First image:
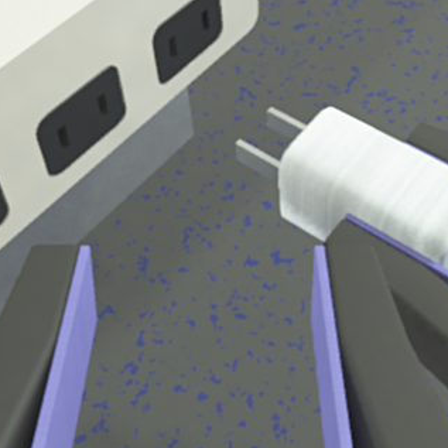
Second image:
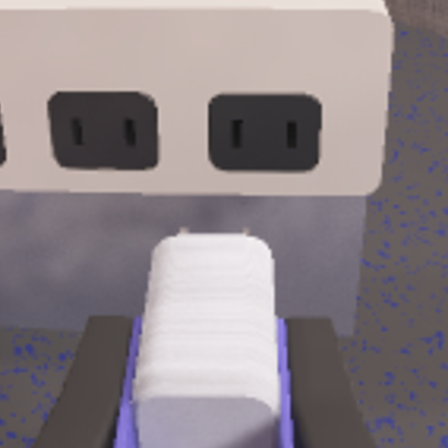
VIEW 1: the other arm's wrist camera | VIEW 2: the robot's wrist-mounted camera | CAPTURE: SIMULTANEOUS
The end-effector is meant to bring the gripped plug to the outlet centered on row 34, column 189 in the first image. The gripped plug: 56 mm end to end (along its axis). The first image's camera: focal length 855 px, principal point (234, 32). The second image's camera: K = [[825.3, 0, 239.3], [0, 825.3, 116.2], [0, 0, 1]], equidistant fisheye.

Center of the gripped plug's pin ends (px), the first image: (253, 132)
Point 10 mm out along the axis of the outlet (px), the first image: (218, 49)
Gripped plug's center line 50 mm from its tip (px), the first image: (437, 234)
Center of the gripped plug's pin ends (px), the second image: (215, 239)
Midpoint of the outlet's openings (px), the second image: (264, 134)
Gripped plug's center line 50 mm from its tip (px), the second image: (207, 418)
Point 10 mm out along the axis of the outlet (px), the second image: (264, 155)
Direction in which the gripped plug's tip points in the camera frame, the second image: [0.00, -0.44, 0.90]
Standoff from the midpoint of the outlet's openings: 29 mm
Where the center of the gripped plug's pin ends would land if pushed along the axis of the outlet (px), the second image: (221, 170)
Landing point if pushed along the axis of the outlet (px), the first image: (167, 82)
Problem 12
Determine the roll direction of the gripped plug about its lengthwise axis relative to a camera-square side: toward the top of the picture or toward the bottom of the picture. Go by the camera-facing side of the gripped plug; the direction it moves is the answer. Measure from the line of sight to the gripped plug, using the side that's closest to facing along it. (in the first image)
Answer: Up
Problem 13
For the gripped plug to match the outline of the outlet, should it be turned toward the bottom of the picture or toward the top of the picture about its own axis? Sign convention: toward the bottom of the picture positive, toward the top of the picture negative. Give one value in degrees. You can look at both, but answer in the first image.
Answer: 0.0
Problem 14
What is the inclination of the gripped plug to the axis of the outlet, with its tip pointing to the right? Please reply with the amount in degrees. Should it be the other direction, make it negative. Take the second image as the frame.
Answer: -1.3
